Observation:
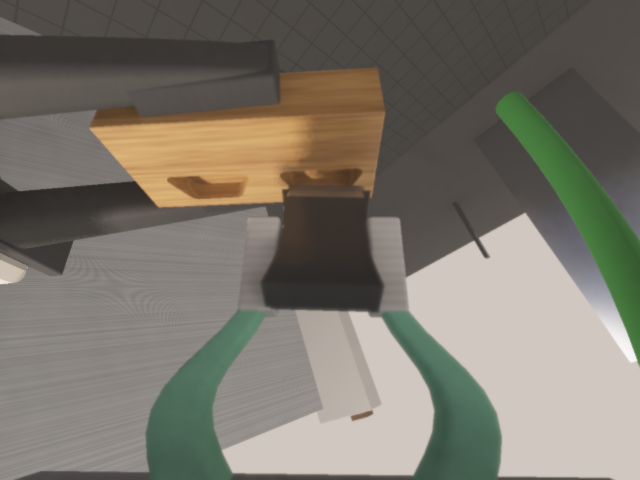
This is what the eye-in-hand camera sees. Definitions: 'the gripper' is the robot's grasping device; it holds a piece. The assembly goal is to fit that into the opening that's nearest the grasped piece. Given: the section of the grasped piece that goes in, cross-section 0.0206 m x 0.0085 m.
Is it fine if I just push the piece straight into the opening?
Not yet. Swing the piece's tail end 3° to the right and 19° further from the camera, pivoting on its tip. Twist it 3° anticlockwise, as seen from its tail end. Move the piece 1.2 mm to the left and 1.6 mm nearer to the camera. Then push it straight in.
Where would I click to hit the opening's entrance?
[321, 182]
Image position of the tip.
[326, 191]
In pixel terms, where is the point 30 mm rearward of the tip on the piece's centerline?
[323, 268]
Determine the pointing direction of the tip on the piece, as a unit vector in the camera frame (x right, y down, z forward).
[0.04, -0.67, 0.74]
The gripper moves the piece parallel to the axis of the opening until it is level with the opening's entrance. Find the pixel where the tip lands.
[325, 185]
